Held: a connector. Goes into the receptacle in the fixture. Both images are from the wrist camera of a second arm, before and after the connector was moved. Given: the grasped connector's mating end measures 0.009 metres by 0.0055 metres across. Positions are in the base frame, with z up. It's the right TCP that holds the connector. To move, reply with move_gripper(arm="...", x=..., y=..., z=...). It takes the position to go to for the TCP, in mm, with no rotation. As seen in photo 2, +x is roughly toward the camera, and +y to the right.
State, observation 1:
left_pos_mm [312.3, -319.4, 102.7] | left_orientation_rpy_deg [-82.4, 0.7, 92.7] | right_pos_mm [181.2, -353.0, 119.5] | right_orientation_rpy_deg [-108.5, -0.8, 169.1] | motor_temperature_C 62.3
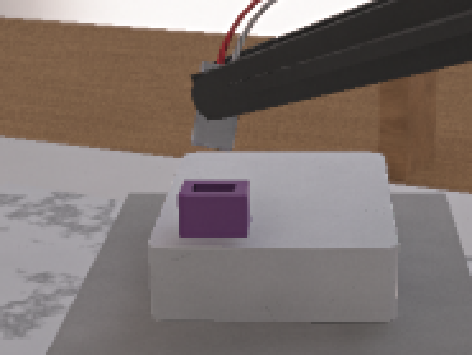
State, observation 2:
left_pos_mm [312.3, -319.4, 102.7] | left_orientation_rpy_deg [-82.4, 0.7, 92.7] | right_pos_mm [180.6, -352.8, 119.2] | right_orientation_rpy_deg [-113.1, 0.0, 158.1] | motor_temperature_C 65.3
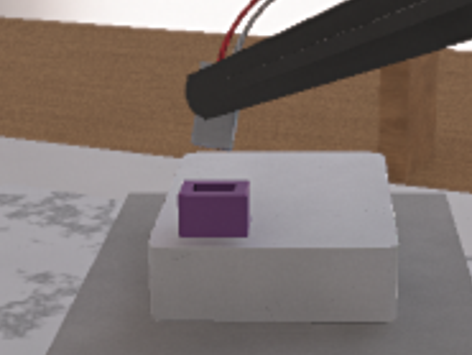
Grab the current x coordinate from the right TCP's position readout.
180.6 mm

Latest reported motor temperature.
65.3 C
